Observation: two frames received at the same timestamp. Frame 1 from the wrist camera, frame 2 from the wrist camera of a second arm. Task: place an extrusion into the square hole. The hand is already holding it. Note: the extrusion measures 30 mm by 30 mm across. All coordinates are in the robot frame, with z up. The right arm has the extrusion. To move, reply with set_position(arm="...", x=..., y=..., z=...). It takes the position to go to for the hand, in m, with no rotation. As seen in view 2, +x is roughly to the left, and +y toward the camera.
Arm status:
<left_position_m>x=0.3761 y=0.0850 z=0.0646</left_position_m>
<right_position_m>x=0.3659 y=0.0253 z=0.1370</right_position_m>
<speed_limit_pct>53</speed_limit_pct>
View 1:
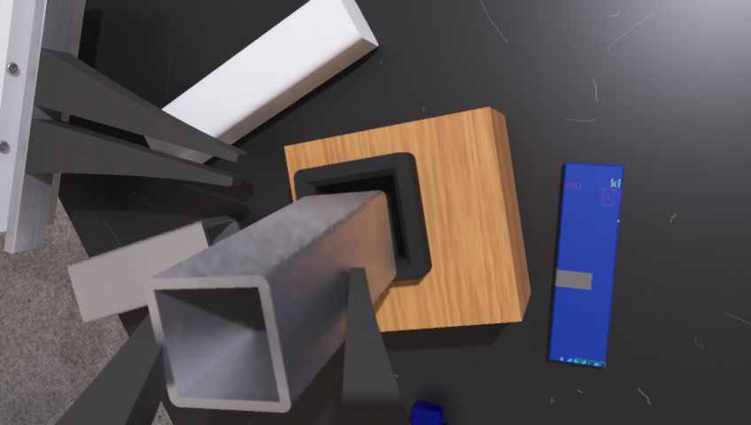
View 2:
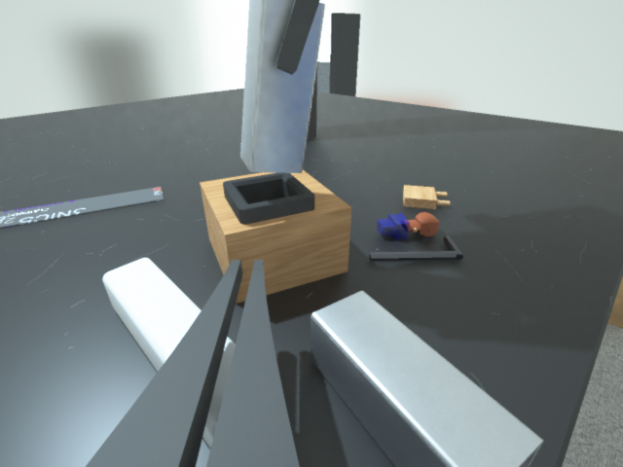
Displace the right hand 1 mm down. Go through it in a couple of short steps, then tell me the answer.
Now at x=0.3659 y=0.0253 z=0.1370
Move by x=0.0000 y=0.0000 z=-0.0010
x: 0.3659 + 0.0000 = 0.3659
y: 0.0253 + 0.0000 = 0.0253
z: 0.1370 - 0.0010 = 0.1360
Answer: set_position(arm="right", x=0.3659, y=0.0253, z=0.1360)
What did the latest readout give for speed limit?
53%
